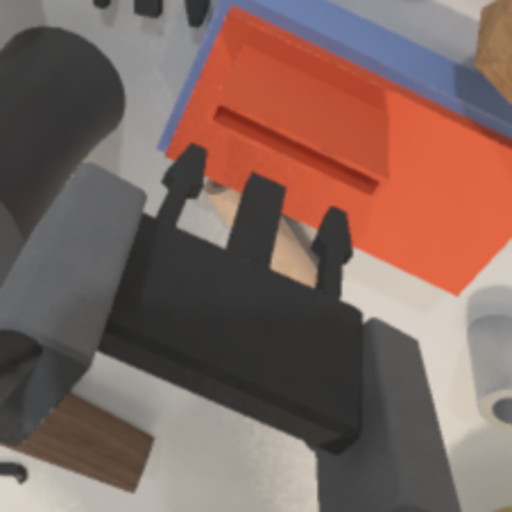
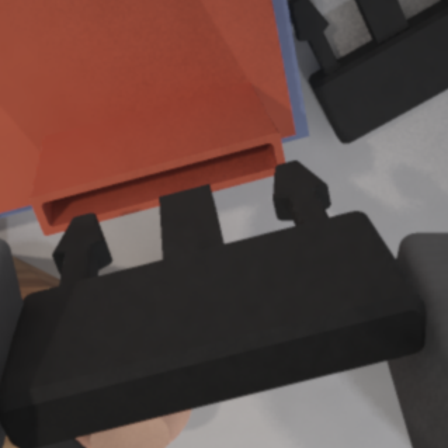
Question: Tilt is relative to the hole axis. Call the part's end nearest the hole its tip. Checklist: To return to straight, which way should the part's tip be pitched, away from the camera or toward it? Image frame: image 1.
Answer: The tip should be pitched 3.0° away from the camera.
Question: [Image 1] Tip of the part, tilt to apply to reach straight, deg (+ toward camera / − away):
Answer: -3.0°
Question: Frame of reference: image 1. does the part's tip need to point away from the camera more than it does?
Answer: yes
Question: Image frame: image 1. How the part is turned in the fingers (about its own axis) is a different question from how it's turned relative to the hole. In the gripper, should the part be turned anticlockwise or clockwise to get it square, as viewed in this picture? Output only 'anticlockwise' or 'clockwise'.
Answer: clockwise
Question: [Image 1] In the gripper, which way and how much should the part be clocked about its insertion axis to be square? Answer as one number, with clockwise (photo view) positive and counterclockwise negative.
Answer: 13.0°
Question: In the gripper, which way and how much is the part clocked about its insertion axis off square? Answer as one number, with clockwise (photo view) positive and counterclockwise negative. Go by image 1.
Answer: -13.0°
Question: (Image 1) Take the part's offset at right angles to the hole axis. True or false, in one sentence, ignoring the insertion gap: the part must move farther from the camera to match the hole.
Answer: False, it must not move farther from the camera.
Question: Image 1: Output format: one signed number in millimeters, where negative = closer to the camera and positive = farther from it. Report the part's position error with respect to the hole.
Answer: 1.1
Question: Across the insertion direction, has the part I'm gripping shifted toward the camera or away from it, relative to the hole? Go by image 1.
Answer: It has shifted away from the camera.
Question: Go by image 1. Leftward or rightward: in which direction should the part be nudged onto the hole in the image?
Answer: Rightward
